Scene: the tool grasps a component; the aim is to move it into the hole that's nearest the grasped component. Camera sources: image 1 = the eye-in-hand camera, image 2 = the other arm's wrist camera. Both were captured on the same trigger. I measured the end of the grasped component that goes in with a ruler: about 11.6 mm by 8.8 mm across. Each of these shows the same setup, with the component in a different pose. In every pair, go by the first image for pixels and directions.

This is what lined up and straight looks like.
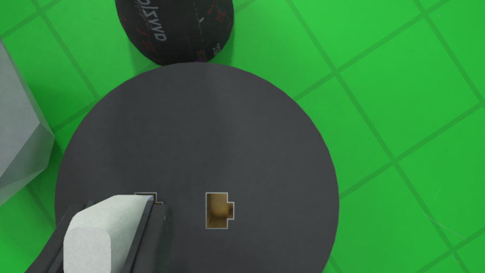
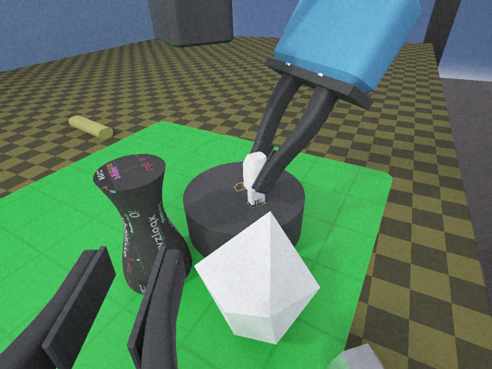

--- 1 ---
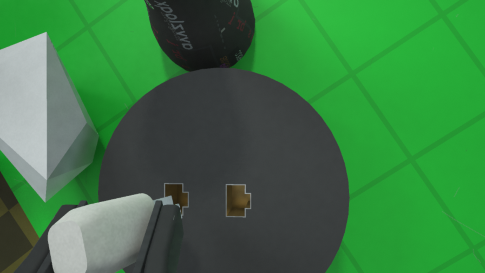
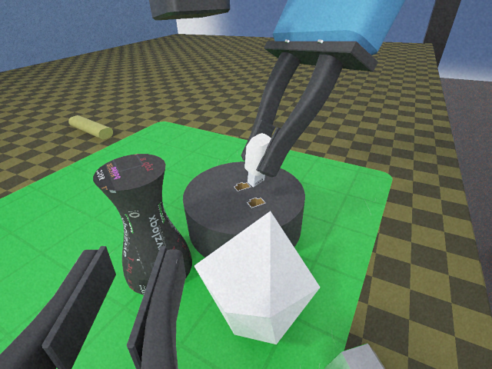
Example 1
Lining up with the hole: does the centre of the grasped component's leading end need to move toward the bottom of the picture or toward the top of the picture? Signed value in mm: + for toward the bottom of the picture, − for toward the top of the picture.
-1.7

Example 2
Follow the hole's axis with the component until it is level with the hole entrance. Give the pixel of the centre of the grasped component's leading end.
(182,203)

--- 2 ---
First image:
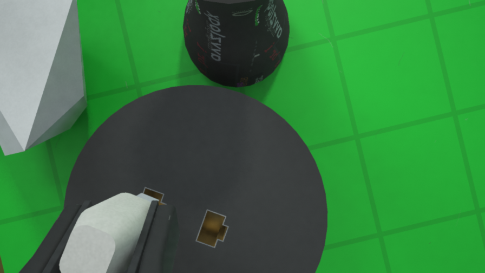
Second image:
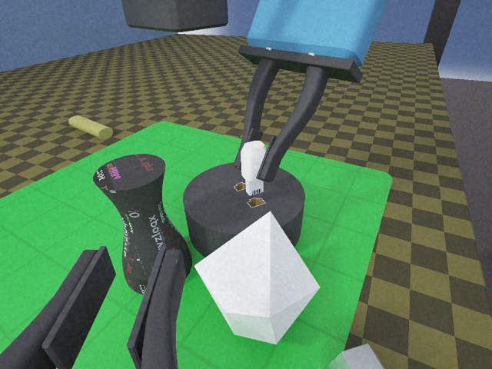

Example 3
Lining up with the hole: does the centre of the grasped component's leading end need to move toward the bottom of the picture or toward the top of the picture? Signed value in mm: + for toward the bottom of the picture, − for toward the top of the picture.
+0.4

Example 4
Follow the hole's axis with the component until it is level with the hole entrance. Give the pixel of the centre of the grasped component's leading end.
(152,205)
